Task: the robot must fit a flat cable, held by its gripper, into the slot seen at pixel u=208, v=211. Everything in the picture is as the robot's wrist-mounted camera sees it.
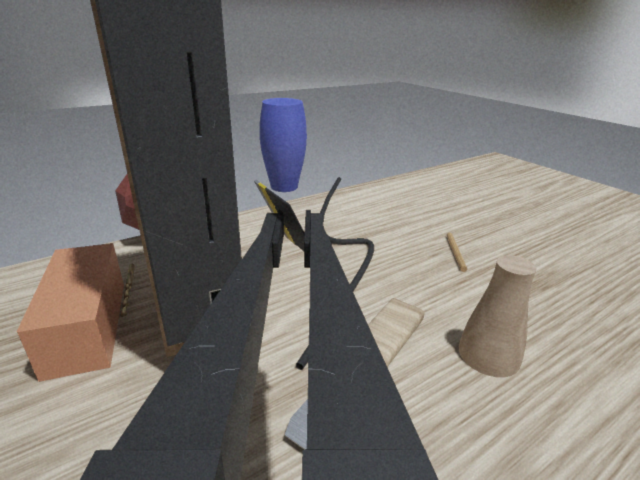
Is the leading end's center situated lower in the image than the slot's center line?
no
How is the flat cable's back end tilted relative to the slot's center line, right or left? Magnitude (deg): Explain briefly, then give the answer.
Leading end at [271, 209]
20 mm back along its center line: [294, 227]
If it were straight, that would be at [289, 230]
The difference has a component of 5.5 px right
At about 2.57 px/mm, that's 5.5 / 2.57 = 2.1 mm
Its back end leans asin(2.1 / 20) = 6° that way, so its leading end points left
=> right, 6°
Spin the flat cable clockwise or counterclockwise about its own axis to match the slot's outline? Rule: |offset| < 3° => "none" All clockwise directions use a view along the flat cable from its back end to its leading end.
clockwise
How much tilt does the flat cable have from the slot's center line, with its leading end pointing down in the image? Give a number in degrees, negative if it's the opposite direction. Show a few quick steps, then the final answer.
Leading end at [271, 209]
20 mm back along its center line: [294, 227]
If it were straight, that would be at [289, 230]
The difference has a component of 1.5 px up in the image
At about 2.39 px/mm, that's 1.5 / 2.39 = 0.6 mm
Its back end leans asin(0.6 / 20) = 2° that way, so its leading end points down in the image
=> 2
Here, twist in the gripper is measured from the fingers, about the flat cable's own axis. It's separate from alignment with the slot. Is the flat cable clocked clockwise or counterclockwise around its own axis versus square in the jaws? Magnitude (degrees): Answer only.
counterclockwise, 25°
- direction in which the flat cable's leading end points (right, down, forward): [-0.52, -0.39, 0.76]
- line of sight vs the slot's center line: 26°
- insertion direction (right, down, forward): [-0.42, -0.45, 0.79]
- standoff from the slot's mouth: 21.4 mm
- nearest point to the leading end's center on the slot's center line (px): [219, 233]
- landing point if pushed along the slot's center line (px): [255, 190]
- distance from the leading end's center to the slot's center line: 22.8 mm
